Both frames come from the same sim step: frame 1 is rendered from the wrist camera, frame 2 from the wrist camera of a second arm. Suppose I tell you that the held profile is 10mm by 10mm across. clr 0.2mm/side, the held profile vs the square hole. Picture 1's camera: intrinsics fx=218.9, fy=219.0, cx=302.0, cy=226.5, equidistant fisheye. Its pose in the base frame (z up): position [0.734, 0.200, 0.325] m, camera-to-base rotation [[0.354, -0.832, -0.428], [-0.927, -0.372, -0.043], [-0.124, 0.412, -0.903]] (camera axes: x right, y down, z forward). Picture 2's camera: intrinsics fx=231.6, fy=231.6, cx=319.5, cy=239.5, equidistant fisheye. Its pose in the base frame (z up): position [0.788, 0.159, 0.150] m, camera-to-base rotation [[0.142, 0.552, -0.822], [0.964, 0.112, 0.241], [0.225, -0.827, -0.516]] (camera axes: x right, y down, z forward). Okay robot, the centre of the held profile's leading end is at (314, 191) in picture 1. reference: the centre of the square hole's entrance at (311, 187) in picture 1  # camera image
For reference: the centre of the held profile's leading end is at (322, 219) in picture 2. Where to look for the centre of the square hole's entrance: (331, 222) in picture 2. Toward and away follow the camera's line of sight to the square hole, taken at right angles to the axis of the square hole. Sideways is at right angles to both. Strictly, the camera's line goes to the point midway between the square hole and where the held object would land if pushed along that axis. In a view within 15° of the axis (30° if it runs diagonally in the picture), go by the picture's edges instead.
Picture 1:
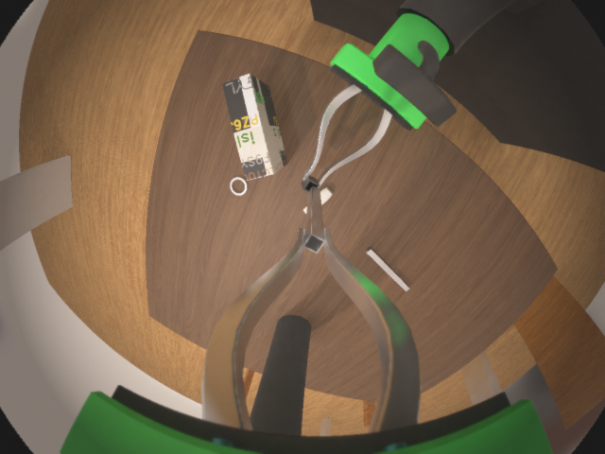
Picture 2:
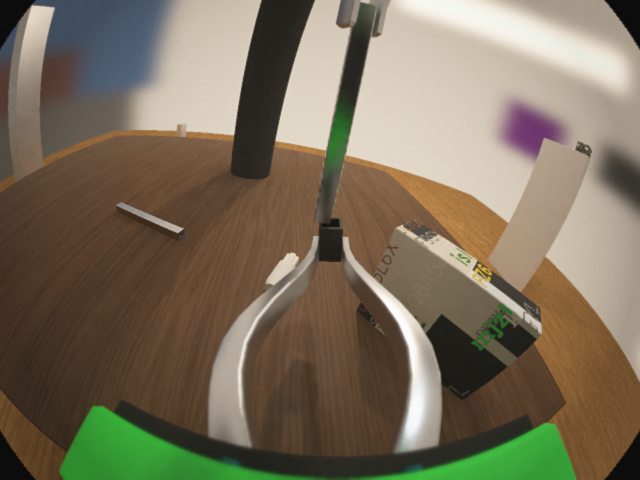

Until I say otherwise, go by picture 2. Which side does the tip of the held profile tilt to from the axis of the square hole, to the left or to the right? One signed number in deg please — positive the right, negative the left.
-10
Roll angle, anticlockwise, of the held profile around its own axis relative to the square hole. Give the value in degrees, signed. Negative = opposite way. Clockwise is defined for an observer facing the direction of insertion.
+3
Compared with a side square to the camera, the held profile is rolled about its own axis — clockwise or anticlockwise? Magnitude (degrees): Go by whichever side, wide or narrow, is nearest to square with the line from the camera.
Hard to tell from this view: somewhere between 8° clockwise and 21° anticlockwise. I'd look again from closer, or from another side.
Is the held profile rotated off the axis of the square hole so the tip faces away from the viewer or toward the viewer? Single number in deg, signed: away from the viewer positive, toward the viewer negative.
+1
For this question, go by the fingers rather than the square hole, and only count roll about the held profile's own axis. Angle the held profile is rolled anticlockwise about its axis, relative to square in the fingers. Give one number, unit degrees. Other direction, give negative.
-30
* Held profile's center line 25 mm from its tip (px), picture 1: (314, 197)
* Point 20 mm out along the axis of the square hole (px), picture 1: (313, 193)
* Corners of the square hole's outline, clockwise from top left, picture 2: (322, 218), (339, 218), (339, 227), (321, 227)
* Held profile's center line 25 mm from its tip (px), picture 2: (330, 180)
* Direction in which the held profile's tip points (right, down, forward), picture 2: [-0.17, 0.81, 0.56]
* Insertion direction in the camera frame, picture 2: [0.00, 0.83, 0.56]
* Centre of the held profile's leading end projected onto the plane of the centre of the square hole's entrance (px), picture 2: (322, 220)
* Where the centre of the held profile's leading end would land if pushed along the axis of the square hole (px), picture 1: (314, 191)
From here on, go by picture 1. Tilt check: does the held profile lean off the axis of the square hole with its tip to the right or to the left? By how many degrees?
6° right
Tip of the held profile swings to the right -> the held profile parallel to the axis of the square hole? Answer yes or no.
No
